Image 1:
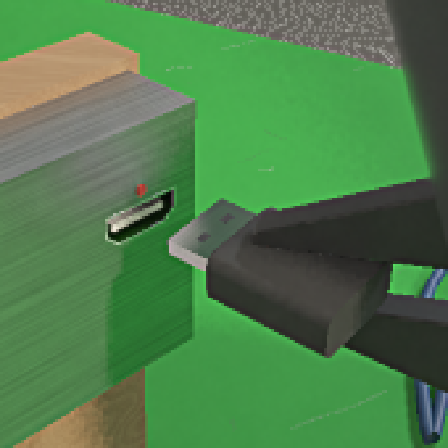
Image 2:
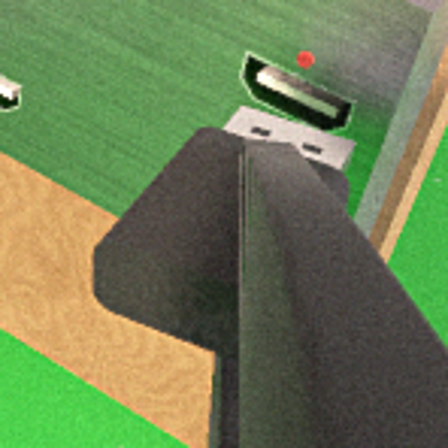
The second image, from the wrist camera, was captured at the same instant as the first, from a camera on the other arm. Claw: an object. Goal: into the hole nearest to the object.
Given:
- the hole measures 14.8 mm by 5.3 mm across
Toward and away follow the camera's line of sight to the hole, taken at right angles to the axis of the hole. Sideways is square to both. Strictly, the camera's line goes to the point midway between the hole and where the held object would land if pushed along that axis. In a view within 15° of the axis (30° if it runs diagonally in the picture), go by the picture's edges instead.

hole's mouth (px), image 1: [141, 218]
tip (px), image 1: [194, 228]
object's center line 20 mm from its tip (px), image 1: [295, 277]
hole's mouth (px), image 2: [294, 97]
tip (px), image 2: [295, 138]
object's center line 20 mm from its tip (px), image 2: [229, 233]
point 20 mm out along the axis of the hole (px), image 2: [215, 161]
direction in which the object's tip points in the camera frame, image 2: [0.39, -0.52, 0.76]
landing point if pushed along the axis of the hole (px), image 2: [323, 113]
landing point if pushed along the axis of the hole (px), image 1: [159, 209]
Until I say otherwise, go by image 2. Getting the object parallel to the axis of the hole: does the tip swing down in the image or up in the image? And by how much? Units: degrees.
8 degrees down
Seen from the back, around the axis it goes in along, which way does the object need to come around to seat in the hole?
Clockwise
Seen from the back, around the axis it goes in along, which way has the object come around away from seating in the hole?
Counterclockwise
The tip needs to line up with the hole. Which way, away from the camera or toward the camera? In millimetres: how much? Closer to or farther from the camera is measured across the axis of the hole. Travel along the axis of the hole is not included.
1.8 mm away
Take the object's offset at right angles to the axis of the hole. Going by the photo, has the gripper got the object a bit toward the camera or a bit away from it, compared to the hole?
A bit toward the camera, 1.8 mm.
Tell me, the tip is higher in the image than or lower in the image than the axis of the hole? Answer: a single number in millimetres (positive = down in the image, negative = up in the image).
3.9
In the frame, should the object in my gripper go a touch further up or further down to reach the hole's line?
up
